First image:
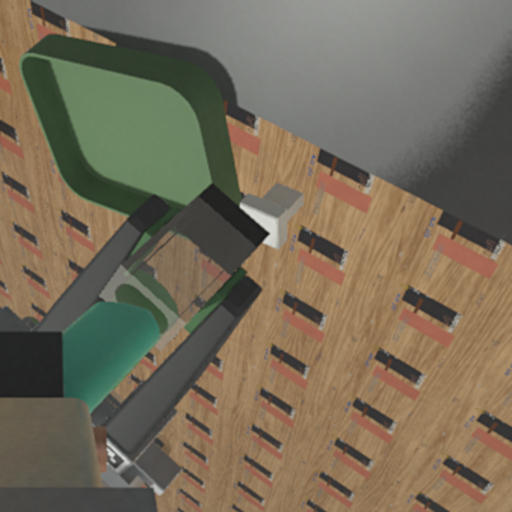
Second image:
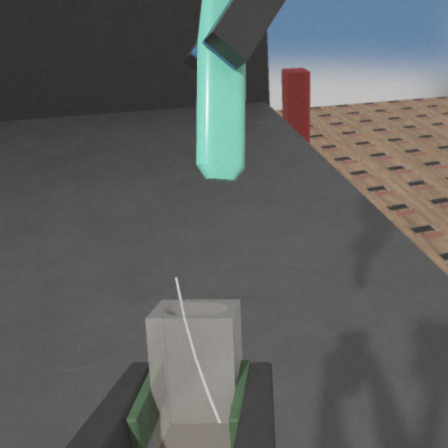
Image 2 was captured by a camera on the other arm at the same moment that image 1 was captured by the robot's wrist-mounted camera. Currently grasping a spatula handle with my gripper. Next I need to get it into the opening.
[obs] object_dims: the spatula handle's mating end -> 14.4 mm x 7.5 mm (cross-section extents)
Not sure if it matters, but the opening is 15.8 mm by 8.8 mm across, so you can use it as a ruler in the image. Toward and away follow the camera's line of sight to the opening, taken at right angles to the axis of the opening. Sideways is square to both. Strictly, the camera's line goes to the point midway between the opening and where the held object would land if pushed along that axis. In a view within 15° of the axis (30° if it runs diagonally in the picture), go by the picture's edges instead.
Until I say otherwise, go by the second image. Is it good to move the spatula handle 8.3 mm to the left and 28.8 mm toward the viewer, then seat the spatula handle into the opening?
Not yet. Swing the spatula handle's rear end 3° to the left and 13° toward the viewer, pivoting on its leading end. Roll it 31° clockwise, as seen from its rear end. Then make that move, and guide it straight in.

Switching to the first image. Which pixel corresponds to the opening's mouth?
(141, 309)

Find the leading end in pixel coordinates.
(133, 315)

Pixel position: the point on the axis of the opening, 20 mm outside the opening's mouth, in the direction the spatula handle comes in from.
(93, 356)

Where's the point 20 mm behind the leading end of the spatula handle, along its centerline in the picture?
(83, 363)

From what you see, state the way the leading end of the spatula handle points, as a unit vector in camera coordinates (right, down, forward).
[0.50, -0.44, 0.75]

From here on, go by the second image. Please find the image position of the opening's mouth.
(195, 308)

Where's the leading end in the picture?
(220, 180)

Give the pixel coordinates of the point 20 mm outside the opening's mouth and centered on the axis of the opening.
(190, 229)

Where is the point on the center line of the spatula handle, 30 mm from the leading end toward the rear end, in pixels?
(221, 78)

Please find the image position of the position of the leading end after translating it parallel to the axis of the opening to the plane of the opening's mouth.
(224, 274)

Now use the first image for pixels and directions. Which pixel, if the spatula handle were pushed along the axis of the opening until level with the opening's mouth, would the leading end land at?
(208, 242)

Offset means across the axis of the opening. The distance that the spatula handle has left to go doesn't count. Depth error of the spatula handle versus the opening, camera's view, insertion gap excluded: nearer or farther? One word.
nearer

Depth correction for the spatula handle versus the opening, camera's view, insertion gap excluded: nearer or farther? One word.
farther
